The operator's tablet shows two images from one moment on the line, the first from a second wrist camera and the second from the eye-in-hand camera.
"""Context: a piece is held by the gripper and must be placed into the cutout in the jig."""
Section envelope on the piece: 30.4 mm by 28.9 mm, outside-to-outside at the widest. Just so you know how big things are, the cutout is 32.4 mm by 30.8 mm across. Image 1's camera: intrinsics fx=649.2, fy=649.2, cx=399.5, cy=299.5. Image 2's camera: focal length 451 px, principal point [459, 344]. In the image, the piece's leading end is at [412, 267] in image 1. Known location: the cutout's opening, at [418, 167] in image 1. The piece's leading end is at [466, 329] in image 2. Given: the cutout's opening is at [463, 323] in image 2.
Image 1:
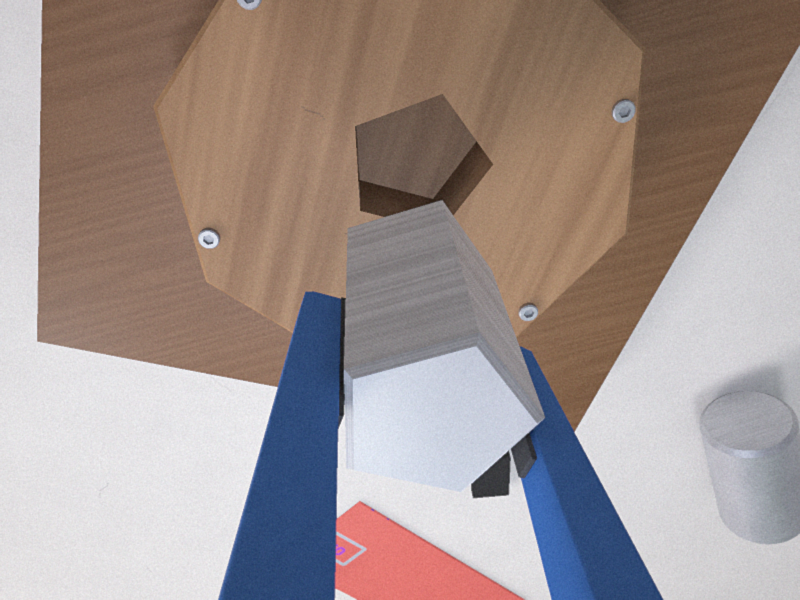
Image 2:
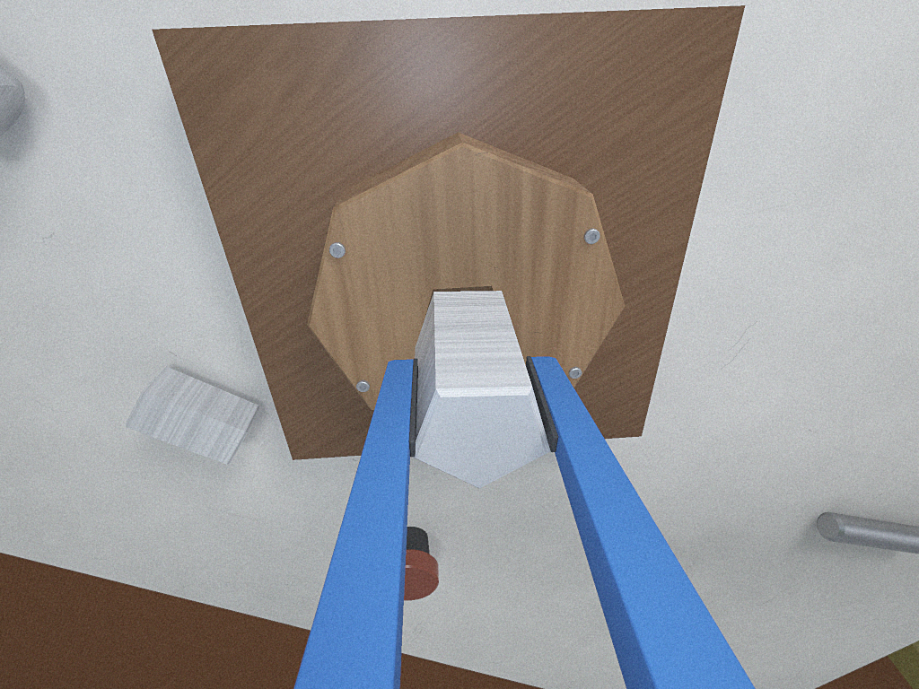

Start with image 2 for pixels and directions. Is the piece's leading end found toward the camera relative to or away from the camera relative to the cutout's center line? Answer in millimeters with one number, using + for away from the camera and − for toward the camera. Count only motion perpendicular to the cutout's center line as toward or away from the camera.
-12.0
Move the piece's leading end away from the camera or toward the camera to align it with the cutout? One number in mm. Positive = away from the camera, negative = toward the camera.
12.0
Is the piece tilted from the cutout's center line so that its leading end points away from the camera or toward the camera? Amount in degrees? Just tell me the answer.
0°
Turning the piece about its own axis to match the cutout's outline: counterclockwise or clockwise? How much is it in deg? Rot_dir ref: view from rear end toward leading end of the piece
3° counterclockwise
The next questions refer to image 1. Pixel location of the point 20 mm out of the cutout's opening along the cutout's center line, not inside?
[426, 203]
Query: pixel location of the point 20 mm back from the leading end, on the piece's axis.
[420, 323]
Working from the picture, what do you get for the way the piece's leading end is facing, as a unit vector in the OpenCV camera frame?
[-0.06, -0.53, 0.85]
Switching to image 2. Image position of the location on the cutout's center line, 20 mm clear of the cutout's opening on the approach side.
[467, 353]
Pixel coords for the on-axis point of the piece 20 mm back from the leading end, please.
[472, 368]
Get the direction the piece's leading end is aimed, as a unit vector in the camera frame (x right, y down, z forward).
[-0.06, -0.53, 0.85]
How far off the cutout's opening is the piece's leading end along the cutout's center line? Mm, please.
25.4 mm
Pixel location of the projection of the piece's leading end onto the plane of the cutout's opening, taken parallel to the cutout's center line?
[461, 292]
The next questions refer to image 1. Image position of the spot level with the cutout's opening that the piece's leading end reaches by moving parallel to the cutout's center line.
[404, 215]
